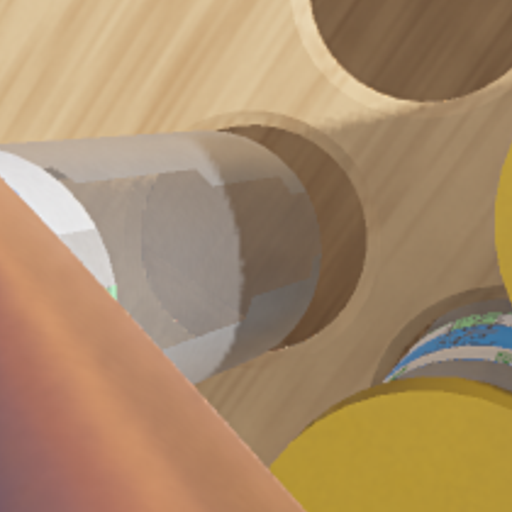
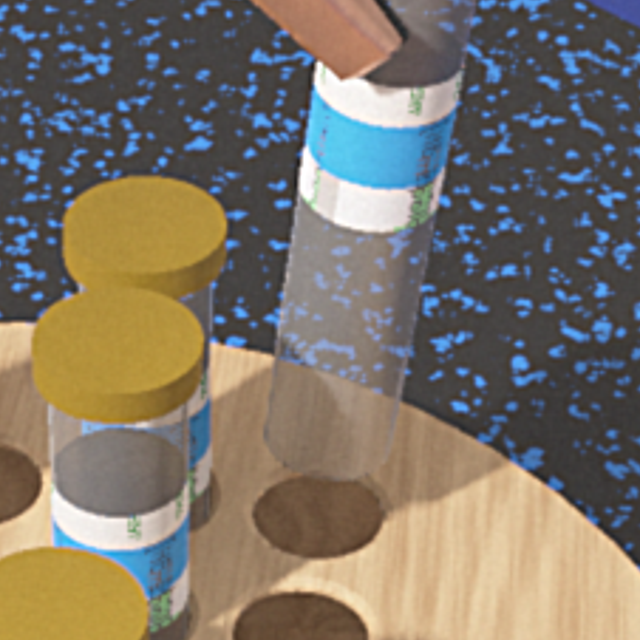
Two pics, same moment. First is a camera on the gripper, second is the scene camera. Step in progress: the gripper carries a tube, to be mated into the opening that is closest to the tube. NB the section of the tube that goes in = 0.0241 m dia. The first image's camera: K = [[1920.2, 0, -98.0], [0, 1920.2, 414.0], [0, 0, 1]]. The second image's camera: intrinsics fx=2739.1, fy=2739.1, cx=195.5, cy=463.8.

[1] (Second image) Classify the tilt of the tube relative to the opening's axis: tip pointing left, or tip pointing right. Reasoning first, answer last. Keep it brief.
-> Tip at (326, 442)
50 mm back along its center line: (363, 225)
If it were straight, that would be at (337, 226)
The difference has a component of 26.1 px right
At about 5.71 px/mm, that's 26.1 / 5.71 = 4.6 mm
Its rear end leans asin(4.6 / 50) = 5° that way, so its tip points left
Final answer: Left
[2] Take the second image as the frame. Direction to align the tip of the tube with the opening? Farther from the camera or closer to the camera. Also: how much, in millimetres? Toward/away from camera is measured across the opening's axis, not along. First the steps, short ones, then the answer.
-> The second image: tip at (326, 442), opening at (318, 509)
The first image: tip at (206, 249), opening at (248, 241)
Let g be the gap along the axis, d the offset away from the second image's camera, and s the offset to the right in the second image
s ≈ 1.0 mm
In the second image it looks 12.6 mm out along the axis: 0.74 g + 0.67 d = 12.6
In the first image it looks 4.1 mm out along the axis: 0.23 g + 0.82 d + 0.52 s = 4.1
Solving: g = 17.5 mm, d = -0.5 mm
Final answer: 0.5 mm farther
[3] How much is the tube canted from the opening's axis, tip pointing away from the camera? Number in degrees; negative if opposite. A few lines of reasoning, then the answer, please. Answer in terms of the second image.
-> If it were straight, the tube would be seen about 49° from end-on
It's seen about 51° from end-on
Its rear end leans 51 - 49 = 2° farther from the camera, so its tip points closer to the camera
Final answer: -2
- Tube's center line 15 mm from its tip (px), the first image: (157, 261)
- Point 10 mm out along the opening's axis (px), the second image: (320, 470)
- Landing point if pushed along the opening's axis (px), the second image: (323, 511)
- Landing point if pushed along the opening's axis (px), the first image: (243, 232)
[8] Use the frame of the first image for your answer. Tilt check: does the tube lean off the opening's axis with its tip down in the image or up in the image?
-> Down
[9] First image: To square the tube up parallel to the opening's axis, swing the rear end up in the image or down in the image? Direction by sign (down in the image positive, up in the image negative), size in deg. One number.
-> 2
